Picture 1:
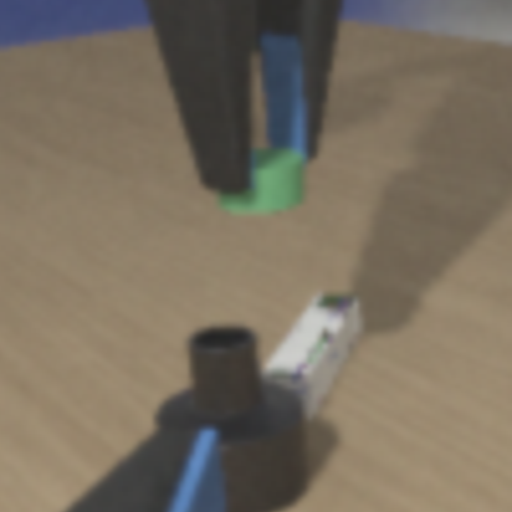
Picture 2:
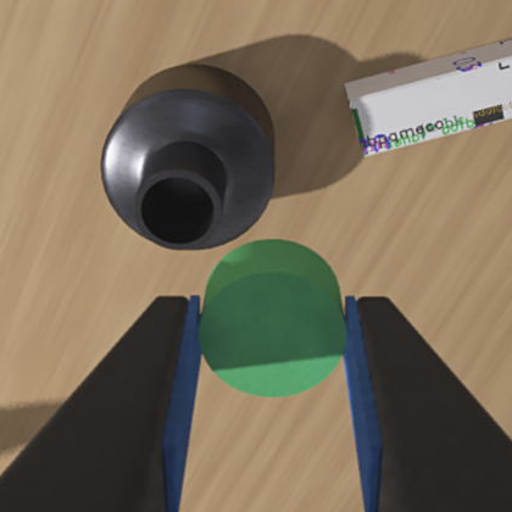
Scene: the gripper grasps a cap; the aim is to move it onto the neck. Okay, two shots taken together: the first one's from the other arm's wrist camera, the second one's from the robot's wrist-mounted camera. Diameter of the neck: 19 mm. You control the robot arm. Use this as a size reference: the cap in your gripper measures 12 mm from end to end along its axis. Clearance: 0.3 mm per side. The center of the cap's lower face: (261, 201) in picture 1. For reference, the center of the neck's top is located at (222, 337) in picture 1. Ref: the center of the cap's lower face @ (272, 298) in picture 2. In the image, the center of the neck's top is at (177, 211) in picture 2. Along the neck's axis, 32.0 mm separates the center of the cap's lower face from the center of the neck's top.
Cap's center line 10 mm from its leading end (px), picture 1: (259, 165)
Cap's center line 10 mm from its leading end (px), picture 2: (272, 330)
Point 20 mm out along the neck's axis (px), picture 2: (165, 255)
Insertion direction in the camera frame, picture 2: [0.00, -0.38, 0.93]
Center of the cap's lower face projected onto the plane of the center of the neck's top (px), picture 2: (272, 220)
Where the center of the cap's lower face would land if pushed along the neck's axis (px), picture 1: (269, 312)

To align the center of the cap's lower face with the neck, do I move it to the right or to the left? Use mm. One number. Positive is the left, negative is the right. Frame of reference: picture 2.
20.3

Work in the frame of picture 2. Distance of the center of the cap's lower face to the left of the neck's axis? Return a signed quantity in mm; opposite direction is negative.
-20.3

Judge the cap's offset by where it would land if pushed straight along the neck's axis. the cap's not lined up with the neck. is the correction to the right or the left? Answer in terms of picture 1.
to the left
